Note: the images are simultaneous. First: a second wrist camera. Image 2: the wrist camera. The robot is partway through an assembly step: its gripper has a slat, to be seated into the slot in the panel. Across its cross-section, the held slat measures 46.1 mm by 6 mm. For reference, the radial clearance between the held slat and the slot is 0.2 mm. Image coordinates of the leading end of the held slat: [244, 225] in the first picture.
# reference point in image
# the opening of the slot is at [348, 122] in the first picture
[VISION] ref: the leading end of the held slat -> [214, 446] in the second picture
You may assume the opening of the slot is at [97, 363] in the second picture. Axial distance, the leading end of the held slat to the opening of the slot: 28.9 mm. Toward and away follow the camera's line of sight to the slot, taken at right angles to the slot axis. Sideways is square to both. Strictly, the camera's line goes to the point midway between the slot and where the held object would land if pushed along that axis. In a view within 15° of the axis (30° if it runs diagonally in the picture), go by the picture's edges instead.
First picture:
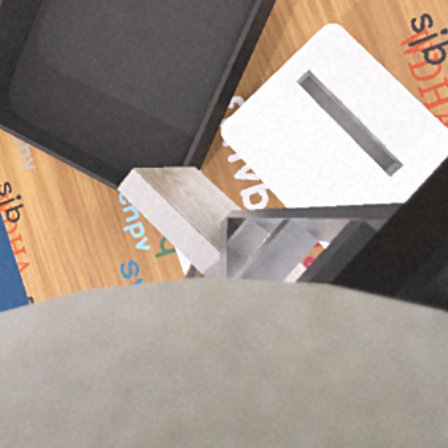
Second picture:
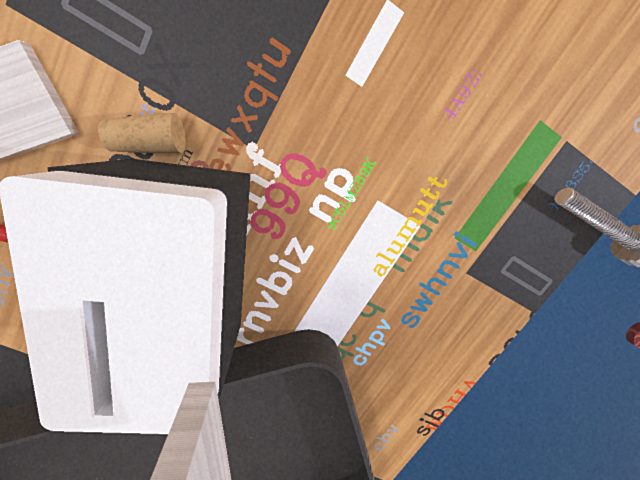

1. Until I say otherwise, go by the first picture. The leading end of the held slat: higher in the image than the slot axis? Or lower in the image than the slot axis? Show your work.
Leading end at [244, 225], slot at [348, 122]
Gap along the axis ≈ 28.9 mm
Pushed straight in, it lands at [256, 208]
Its miss has a component of 87.8 px down in the image
Scale that way ≈ 2.79 px/mm
Offset = 87.8 / 2.79 = 31.5 mm
Final answer: lower

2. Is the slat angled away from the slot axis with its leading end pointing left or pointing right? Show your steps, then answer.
Leading end at [244, 225]
30 mm back along its center line: [215, 244]
If it were straight, that would be at [223, 254]
The difference has a component of 8.6 px left
At about 4.36 px/mm, that's 8.6 / 4.36 = 2.0 mm
Its rear end leans asin(2.0 / 30) = 4° that way, so its leading end points right
Final answer: right

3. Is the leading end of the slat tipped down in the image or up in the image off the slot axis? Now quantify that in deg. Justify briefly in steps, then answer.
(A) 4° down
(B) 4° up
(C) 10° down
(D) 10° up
Leading end at [244, 225]
30 mm back along its center line: [215, 244]
If it were straight, that would be at [223, 254]
The difference has a component of 9.0 px up in the image
At about 4.44 px/mm, that's 9.0 / 4.44 = 2.0 mm
Its rear end leans asin(2.0 / 30) = 4° that way, so its leading end points down in the image
Final answer: A

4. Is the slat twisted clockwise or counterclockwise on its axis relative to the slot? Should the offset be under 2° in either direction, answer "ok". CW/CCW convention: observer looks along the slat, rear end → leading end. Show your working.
Across its leading end, its midline runs from [189, 174] to [305, 281]
Matched to the slot, that would run from [195, 167] to [298, 288]
So it's rolled about 7° counterclockwise
Final answer: counterclockwise

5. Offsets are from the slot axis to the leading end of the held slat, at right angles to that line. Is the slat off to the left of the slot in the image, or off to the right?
It's off to the left.

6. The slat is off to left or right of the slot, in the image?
Left

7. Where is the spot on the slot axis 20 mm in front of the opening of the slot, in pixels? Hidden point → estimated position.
[355, 119]

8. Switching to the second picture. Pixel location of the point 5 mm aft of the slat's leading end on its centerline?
[209, 466]

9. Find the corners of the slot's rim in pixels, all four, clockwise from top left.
[81, 301], [102, 303], [112, 417], [93, 416]

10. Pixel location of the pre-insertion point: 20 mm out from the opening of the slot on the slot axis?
[53, 414]

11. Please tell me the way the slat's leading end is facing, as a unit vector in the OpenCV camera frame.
[-0.07, -0.39, 0.92]

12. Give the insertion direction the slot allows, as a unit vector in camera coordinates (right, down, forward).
[-0.08, -0.31, 0.95]

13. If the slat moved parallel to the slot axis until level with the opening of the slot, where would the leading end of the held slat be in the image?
[234, 368]

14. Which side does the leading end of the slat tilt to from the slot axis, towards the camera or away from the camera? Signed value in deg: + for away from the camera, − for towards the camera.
-5

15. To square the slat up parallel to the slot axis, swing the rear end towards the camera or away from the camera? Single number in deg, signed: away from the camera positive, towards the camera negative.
-5
